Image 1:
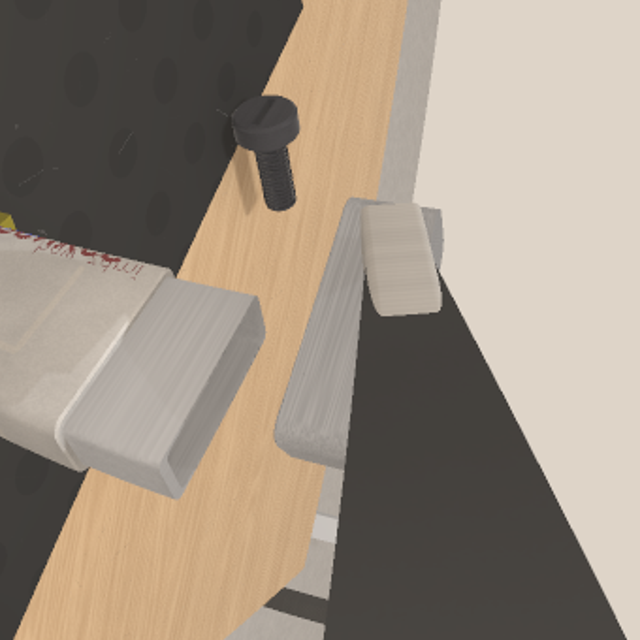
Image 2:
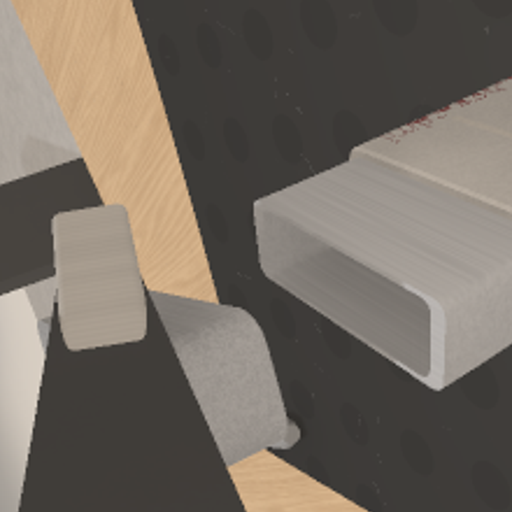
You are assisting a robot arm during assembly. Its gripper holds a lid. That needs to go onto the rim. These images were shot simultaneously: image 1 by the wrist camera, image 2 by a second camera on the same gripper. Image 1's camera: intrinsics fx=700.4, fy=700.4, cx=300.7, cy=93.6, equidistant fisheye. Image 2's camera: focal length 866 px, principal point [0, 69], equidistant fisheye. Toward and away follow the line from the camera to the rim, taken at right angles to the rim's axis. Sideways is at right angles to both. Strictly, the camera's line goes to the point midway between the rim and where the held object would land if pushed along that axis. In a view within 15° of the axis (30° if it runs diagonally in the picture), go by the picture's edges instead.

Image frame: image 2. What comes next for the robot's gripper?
Turn the lid 20 degrees clockwise, as seen from its tail end. Move the lid 18.7 mm towards the camera. Then slide it straight on.
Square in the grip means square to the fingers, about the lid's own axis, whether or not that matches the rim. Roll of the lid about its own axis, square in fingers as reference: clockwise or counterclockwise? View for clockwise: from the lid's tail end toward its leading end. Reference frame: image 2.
Counterclockwise
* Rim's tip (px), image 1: [218, 394]
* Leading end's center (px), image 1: [323, 325]
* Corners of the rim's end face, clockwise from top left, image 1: [257, 291], [267, 335], [177, 503], [157, 467]
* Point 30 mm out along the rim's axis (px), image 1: [358, 428]
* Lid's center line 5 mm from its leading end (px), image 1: [346, 330]
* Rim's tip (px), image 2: [339, 287]
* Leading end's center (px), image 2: [197, 354]
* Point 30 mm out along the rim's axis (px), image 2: [169, 366]
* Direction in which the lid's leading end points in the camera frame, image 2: [0.93, -0.27, 0.24]
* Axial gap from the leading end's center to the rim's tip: 18.8 mm
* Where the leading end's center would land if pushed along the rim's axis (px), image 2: [290, 310]
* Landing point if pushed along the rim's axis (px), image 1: [237, 308]
